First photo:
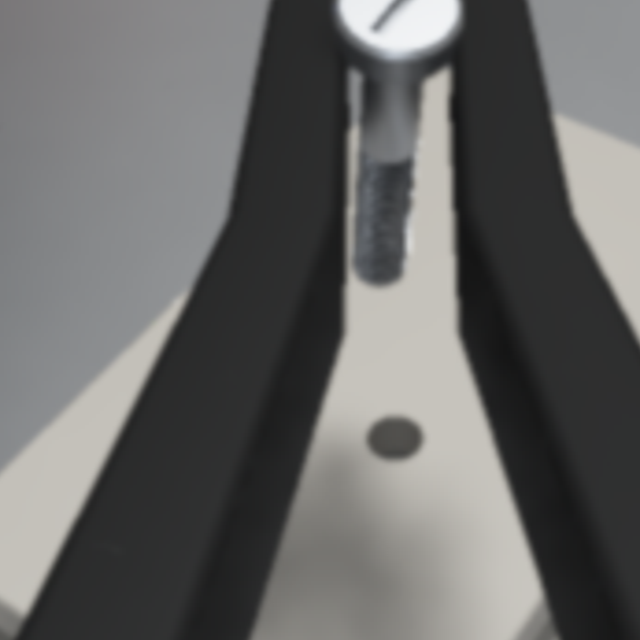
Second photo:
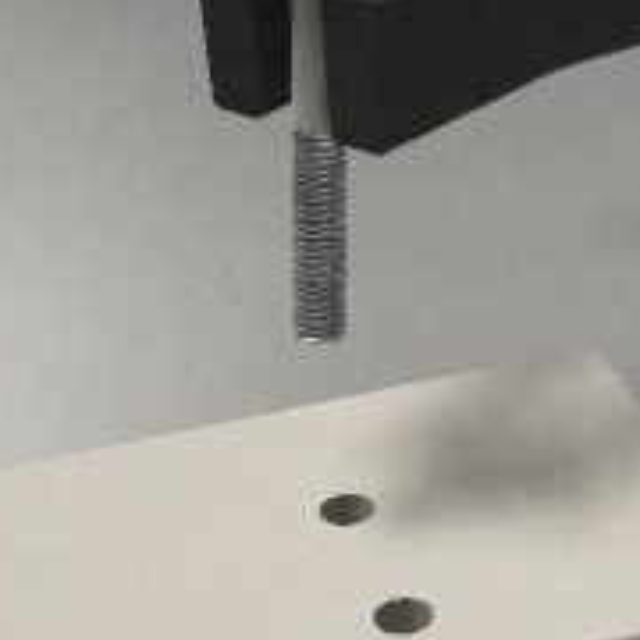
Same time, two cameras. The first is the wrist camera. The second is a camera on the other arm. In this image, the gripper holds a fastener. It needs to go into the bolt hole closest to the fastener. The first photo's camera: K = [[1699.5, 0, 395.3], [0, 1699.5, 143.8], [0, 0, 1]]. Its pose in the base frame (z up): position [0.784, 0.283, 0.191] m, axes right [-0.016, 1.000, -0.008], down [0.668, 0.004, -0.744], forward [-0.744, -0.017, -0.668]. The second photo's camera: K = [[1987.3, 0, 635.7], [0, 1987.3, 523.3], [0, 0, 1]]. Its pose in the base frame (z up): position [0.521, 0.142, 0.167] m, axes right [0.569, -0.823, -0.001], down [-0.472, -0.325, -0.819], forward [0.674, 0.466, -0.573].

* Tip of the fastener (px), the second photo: [319, 336]
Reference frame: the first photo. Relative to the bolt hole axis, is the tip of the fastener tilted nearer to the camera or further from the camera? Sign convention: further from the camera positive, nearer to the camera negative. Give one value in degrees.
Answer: 12
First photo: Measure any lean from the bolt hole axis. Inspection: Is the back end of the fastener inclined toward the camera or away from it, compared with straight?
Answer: The back end is inclined 12° toward the camera.
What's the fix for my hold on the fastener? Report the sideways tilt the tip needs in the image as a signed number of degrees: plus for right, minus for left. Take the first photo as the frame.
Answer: 3°
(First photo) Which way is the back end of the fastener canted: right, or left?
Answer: It's canted right.
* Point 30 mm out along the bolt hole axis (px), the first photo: [392, 257]
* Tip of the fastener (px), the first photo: [378, 265]
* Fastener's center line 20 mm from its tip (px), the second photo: [319, 155]
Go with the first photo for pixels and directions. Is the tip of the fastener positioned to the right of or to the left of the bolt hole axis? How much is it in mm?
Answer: 1 mm left
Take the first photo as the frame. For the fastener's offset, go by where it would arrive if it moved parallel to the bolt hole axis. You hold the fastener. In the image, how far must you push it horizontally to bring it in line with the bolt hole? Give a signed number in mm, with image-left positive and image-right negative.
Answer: -1 mm
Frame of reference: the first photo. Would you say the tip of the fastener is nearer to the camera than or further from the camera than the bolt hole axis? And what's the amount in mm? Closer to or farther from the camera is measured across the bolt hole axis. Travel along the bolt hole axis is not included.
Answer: 3 mm further
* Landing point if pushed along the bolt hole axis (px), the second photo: [339, 526]
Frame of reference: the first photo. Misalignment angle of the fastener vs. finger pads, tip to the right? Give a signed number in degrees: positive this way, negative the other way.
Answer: -3
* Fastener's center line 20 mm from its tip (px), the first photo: [387, 156]
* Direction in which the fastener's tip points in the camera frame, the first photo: [-0.05, 0.59, 0.80]
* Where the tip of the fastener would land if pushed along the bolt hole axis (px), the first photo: [382, 416]
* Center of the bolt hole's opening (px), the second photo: [347, 509]
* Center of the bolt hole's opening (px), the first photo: [395, 438]
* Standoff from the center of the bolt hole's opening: 25 mm
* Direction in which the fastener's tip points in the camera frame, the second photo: [-0.06, 0.92, 0.40]
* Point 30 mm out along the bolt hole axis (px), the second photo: [324, 283]
